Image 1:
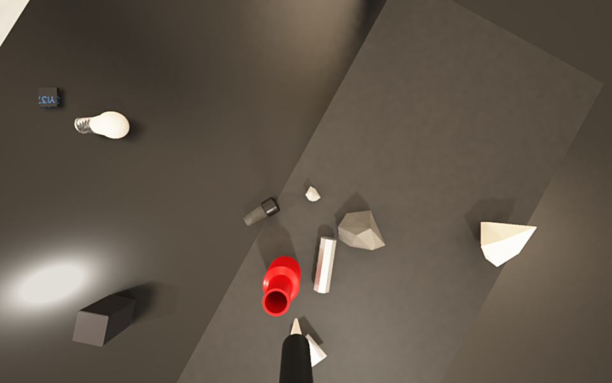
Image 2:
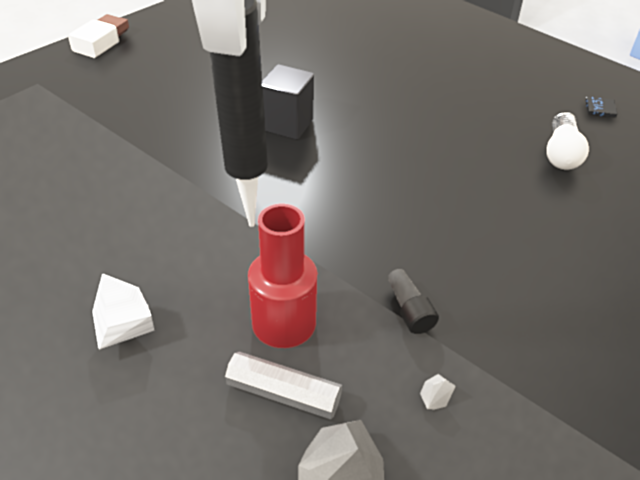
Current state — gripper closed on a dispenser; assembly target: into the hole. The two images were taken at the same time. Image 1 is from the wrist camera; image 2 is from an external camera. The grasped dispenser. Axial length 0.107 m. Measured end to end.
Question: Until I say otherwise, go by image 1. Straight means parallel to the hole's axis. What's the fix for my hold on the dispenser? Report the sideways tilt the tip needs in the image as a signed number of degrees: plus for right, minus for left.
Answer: 3°

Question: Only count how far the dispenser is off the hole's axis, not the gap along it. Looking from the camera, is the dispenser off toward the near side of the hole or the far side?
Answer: Far side

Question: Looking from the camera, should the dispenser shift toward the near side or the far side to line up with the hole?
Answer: Near side

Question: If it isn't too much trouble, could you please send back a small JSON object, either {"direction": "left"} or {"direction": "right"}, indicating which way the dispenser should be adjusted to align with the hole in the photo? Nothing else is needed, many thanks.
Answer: {"direction": "left"}

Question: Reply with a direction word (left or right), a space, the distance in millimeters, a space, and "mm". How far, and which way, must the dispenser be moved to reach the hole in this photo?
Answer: left 18.1 mm
